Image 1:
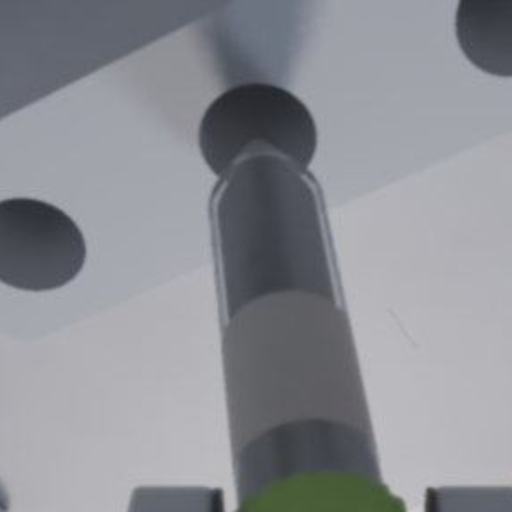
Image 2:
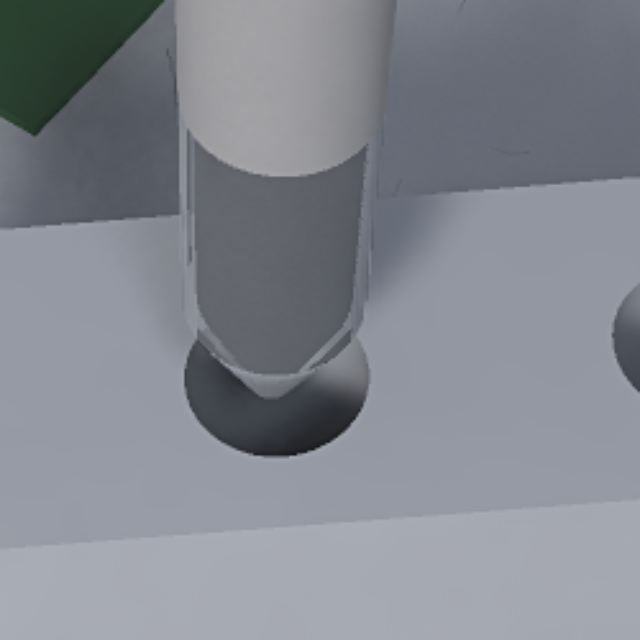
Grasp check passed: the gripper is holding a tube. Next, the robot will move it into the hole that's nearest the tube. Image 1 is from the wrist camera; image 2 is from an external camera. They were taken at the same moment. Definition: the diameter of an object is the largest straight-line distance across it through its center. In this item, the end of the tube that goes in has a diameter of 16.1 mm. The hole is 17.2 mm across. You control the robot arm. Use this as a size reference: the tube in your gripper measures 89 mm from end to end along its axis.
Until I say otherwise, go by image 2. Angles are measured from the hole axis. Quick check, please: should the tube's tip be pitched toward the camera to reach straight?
Yes

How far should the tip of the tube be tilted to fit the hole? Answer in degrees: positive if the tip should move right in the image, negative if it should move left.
+3°

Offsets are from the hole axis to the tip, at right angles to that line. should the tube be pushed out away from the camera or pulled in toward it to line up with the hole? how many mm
pushed out away from the camera, 1.1 mm

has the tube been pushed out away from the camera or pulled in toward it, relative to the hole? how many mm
pulled in toward the camera, 1.1 mm

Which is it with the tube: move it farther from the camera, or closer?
Move it farther from the camera, 1.1 mm.
